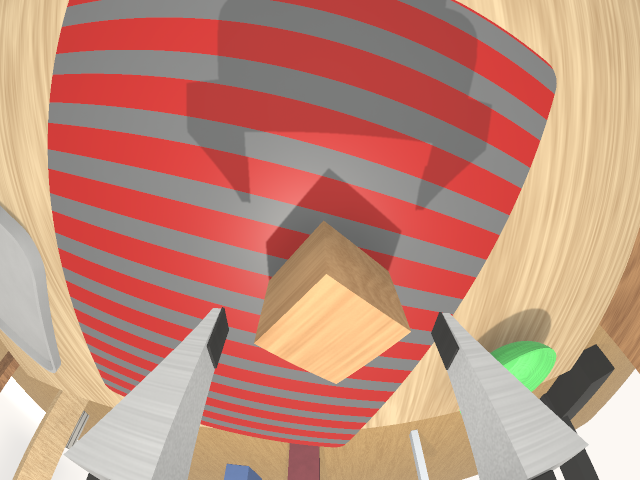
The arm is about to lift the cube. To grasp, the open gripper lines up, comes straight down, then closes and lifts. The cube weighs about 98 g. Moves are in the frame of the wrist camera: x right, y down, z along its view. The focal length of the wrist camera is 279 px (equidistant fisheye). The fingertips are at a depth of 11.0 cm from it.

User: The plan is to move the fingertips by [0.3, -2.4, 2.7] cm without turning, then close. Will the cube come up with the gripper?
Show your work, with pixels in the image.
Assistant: Open fingertips: [248, 256] and [422, 262]
Their height above the table: 2.9 cm
Way in: clear.
The fingers overlap it by 2.6 cm from their tips.
They meet a corner or a slope.
That's too steep for friction to hold.
Answer: No

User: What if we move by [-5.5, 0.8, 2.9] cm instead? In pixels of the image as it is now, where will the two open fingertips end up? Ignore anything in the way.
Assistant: [156, 310] and [310, 324]

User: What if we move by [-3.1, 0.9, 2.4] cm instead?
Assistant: [188, 318] and [357, 328]
